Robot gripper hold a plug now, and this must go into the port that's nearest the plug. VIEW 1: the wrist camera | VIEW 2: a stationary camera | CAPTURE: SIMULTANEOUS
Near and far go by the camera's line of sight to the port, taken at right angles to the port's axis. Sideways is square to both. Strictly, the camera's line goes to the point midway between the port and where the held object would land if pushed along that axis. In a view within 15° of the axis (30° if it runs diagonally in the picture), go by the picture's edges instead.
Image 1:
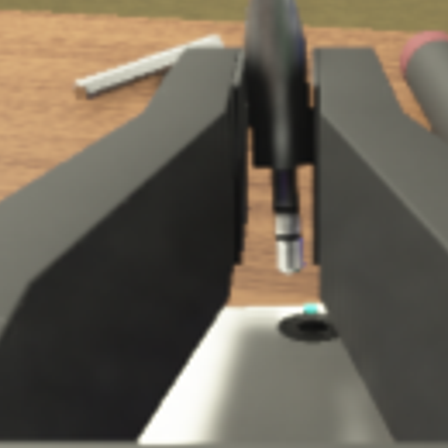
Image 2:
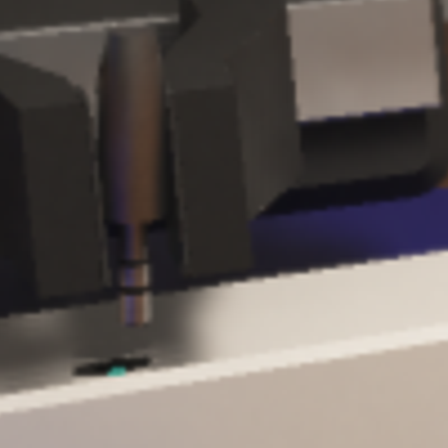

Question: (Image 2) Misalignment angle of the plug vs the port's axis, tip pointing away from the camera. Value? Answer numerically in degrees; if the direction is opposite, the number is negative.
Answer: 9
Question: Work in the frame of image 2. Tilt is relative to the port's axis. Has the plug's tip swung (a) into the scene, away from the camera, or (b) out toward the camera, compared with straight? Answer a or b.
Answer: a
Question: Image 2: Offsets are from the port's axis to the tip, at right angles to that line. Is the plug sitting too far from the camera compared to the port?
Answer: No
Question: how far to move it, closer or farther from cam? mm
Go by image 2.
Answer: farther, 4 mm
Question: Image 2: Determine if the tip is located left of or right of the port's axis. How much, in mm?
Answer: Right, 3 mm
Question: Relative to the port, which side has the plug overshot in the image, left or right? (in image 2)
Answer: Right
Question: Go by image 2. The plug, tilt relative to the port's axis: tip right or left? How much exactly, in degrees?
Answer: Left, 5°
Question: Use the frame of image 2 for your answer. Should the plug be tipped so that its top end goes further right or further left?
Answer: left
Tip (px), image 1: [291, 270]
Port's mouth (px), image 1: [313, 326]
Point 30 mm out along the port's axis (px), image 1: [313, 99]
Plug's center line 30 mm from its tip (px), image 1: [274, 39]
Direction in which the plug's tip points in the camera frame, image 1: [0.07, 0.99, 0.14]
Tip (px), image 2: [134, 324]
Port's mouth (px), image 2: [111, 367]
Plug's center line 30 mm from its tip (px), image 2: [131, 83]
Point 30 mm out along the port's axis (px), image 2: [86, 123]
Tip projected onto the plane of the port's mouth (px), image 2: [139, 370]
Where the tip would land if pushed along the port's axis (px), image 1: [291, 311]
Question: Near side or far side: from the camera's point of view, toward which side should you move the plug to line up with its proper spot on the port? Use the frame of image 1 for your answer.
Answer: Near side
